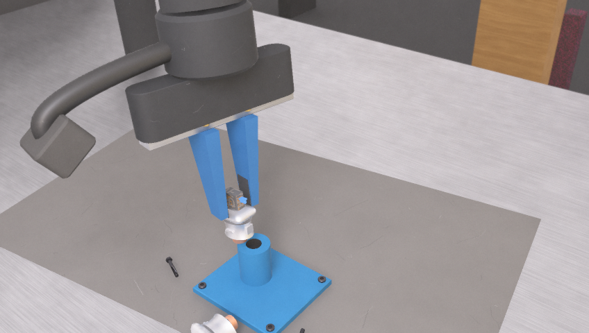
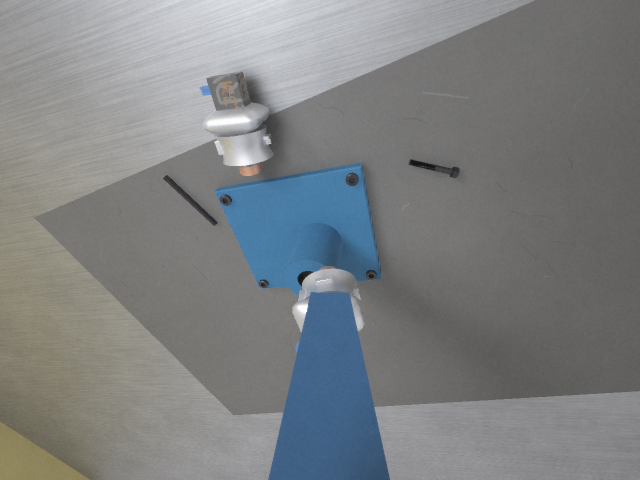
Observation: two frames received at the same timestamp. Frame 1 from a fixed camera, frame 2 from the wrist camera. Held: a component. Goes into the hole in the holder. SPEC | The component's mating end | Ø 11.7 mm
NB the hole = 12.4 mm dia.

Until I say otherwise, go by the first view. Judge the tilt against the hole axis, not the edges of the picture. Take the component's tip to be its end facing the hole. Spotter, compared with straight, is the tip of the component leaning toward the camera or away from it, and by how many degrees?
Toward the camera, 6°
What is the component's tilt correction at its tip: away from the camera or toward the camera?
The tip needs 6° away from the camera.
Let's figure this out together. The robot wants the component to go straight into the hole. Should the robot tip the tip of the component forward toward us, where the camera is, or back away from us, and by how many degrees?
Back away from us, 6 degrees.
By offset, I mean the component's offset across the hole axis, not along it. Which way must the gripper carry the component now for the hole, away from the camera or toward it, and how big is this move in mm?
Toward the camera, 5.4 mm.
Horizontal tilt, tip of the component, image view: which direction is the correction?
Left
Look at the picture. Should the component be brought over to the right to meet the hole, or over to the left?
right
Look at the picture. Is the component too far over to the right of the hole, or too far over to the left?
left
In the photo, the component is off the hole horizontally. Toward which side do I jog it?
The right side
